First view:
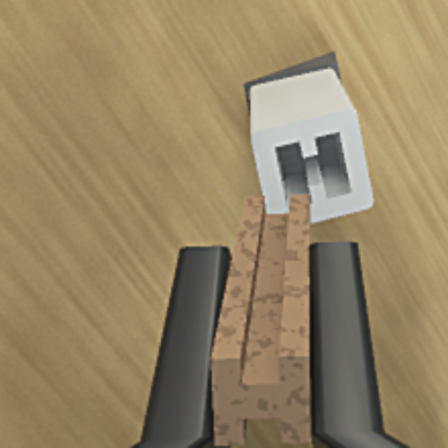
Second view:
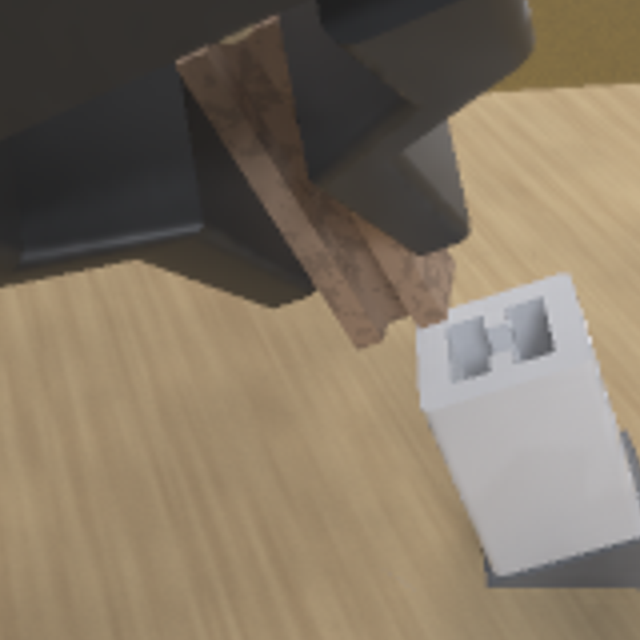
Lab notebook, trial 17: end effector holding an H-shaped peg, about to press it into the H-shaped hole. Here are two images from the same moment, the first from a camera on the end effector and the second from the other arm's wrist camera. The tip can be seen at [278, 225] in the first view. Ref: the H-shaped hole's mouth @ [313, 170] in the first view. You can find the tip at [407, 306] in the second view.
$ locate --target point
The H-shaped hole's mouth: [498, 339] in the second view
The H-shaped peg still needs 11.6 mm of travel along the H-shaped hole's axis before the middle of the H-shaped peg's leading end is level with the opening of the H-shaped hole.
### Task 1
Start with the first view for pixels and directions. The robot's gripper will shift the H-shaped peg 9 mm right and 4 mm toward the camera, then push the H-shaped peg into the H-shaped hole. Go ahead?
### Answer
Not yet. Tilt the H-shaped peg's tail end 7° right, pivoting on its tip. Roll it 10° counterclockwise, as seen from its tail end. Then make that move, and guide it straight in.
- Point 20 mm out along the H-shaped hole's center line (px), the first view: [325, 217]
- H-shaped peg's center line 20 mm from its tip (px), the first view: [272, 291]
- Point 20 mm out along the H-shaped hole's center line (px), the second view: [452, 216]
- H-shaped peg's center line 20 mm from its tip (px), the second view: [333, 181]
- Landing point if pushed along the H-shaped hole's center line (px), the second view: [436, 374]
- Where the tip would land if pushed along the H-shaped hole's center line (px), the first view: [275, 197]
